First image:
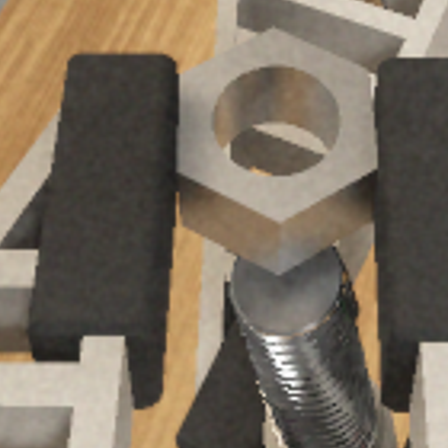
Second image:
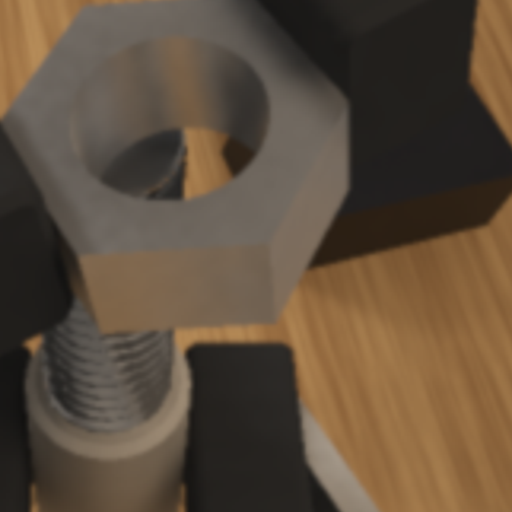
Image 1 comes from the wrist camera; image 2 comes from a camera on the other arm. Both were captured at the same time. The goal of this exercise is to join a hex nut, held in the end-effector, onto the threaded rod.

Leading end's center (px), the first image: (275, 175)
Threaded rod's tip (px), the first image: (286, 277)
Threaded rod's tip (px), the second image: (107, 134)
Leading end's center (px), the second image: (183, 203)
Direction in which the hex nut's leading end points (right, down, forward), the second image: [0.13, 0.63, 0.76]
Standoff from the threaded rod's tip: 1.7 mm
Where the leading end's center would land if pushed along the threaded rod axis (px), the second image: (182, 226)
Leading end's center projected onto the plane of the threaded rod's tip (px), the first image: (279, 189)
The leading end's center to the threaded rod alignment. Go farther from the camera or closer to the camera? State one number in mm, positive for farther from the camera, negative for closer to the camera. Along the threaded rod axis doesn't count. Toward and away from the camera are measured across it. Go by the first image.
-6.4
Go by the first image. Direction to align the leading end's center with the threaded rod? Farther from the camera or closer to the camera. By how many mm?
6.4 mm closer
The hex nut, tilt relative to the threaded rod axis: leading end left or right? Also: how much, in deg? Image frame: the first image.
8° left
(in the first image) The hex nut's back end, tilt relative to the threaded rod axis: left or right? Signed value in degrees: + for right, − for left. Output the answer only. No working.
+8
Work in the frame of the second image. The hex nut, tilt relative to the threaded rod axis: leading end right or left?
Right
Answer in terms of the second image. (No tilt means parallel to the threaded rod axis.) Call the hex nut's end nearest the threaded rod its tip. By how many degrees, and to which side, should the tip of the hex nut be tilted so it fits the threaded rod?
7° to the left
